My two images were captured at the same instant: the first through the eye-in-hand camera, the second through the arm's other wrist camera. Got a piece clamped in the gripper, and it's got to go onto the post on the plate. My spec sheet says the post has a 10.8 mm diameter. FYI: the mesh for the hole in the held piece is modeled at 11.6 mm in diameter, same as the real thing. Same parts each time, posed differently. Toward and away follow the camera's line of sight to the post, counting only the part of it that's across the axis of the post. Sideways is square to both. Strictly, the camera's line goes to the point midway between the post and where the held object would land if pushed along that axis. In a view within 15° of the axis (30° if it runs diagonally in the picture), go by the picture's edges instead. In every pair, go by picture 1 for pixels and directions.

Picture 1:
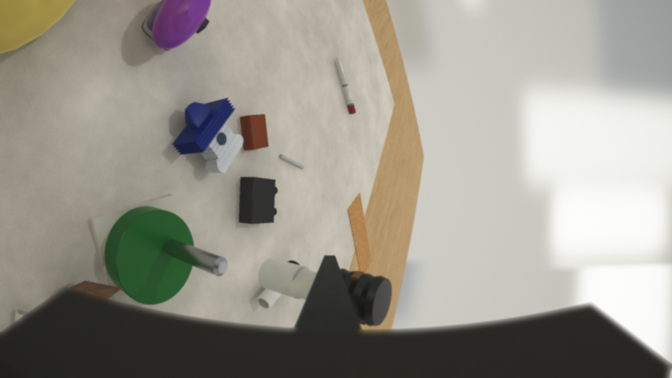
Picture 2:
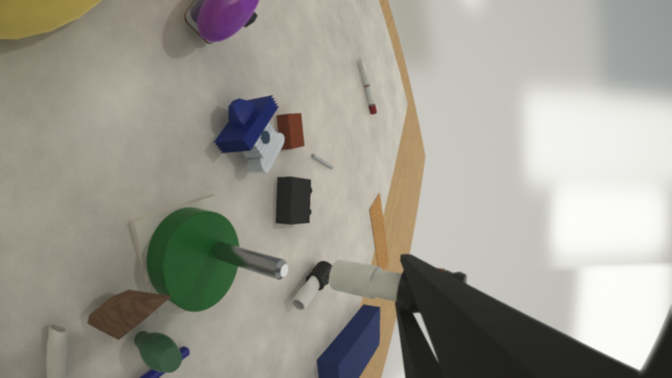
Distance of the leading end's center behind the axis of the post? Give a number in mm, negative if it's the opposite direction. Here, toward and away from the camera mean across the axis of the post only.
2.8
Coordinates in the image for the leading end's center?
x=268, y=273
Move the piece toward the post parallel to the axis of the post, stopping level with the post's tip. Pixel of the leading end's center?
x=229, y=260
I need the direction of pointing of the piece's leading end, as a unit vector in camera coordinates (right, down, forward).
[-0.85, -0.05, 0.52]
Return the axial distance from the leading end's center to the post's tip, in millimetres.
26.7

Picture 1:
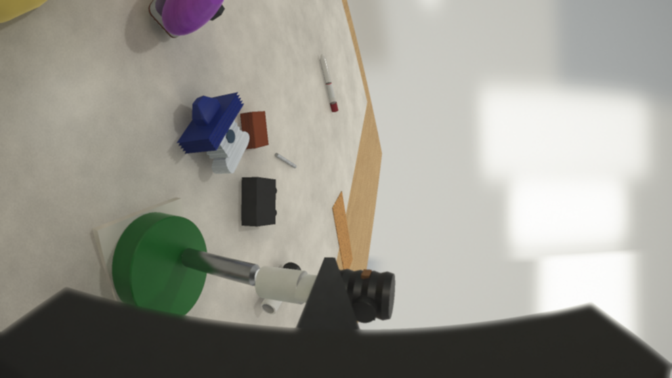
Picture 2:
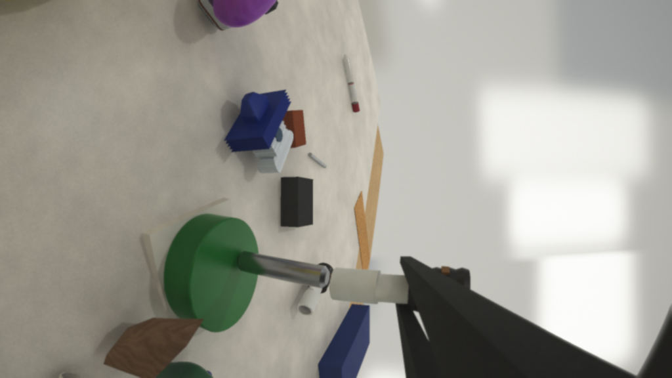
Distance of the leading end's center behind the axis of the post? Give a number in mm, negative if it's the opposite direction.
-2.8
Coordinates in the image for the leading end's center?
x=263, y=281
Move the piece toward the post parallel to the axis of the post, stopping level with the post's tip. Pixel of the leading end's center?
x=254, y=279
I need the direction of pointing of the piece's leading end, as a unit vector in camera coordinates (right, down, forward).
[-0.95, -0.01, 0.30]
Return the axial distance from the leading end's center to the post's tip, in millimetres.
4.7

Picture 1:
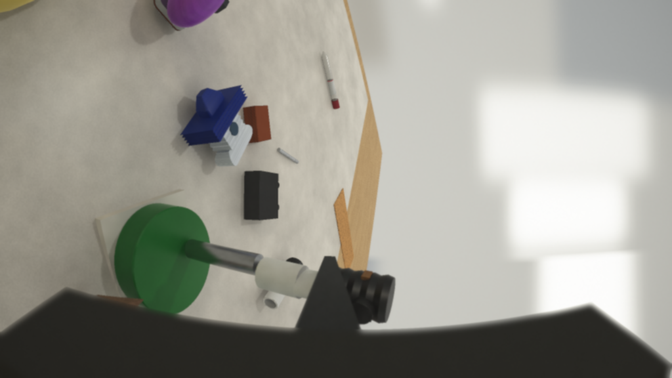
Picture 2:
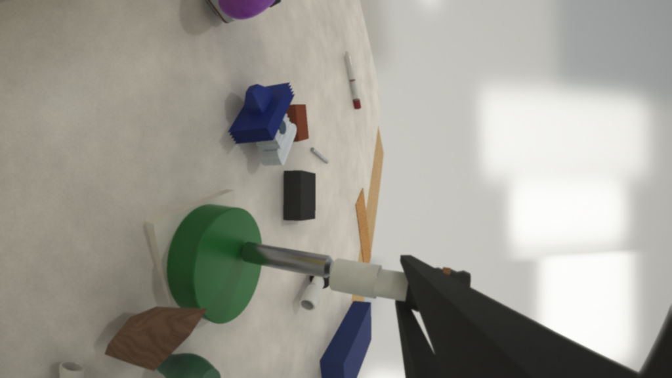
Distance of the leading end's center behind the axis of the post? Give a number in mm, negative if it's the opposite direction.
-2.6
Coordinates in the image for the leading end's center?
x=263, y=272
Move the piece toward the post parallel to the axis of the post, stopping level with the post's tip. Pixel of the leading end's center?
x=258, y=271
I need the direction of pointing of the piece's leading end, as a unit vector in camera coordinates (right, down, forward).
[-0.94, -0.10, 0.34]
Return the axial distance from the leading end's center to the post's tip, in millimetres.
2.6
